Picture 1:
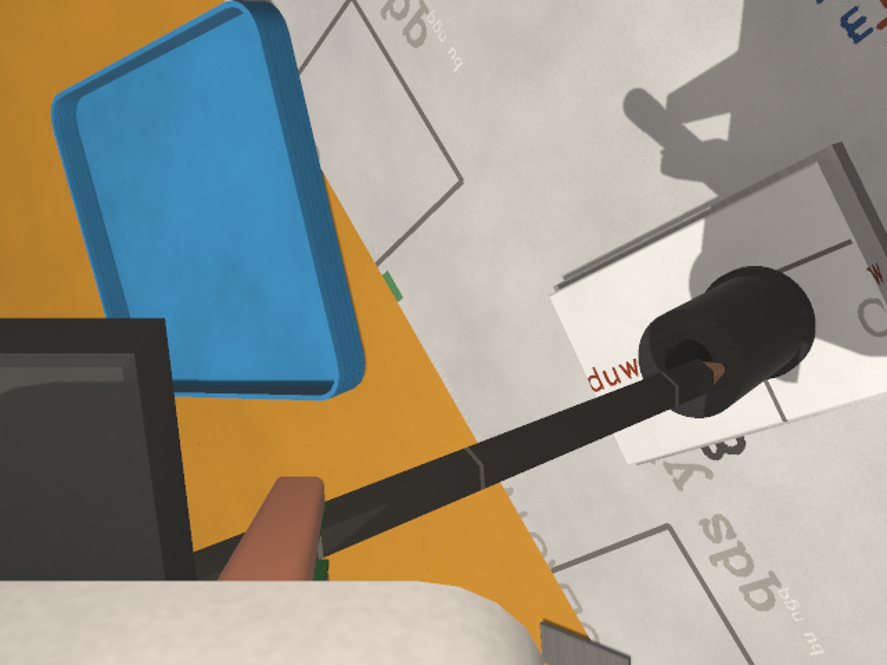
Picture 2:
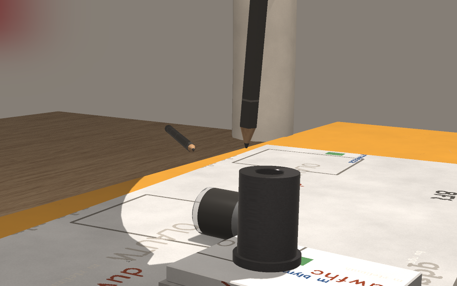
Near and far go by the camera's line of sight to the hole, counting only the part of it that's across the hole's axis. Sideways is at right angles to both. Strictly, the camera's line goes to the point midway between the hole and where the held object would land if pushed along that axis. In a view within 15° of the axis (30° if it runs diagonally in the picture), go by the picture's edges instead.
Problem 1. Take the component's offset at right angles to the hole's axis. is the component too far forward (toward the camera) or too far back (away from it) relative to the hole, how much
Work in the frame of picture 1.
too far forward, 13.4 mm

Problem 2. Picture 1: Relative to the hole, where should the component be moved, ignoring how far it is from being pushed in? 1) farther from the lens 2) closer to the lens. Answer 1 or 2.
1

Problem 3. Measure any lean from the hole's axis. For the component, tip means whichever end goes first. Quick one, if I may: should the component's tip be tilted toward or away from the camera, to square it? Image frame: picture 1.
Away

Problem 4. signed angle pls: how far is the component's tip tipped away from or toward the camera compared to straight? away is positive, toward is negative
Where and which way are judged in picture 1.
-6°

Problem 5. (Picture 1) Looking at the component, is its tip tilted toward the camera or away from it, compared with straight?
toward

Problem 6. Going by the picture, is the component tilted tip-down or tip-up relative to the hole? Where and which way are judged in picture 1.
tip-down

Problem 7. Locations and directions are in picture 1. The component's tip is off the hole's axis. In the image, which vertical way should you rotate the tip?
Up

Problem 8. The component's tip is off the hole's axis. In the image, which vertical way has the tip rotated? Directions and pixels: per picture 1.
Down
